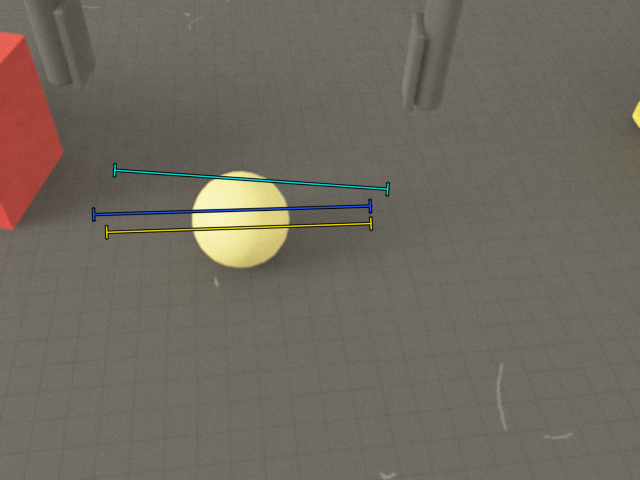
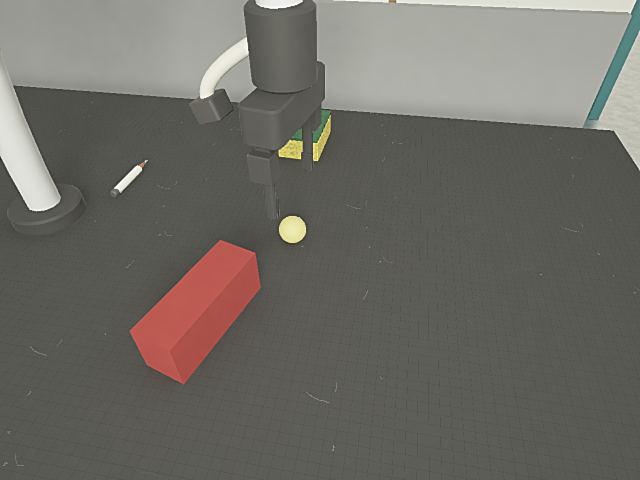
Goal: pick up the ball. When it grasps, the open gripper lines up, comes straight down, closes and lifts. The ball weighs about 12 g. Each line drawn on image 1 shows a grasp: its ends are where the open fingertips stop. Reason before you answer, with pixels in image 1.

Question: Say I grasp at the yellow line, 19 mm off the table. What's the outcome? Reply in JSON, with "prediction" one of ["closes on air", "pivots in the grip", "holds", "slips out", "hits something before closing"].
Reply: Open fingertips: (106, 232) and (371, 223)
Way in: clear.
The fingers overlap it by 14 mm from their tips.
Width at the pads: 32 mm
Once gripped, the pads press on it about 10° from head-on.
Weight: about 12 g
Center of mass: (241, 219), 6 mm horizontally from the middle of where it's gripped
The pads can hold that.
Answer: {"prediction": "holds"}
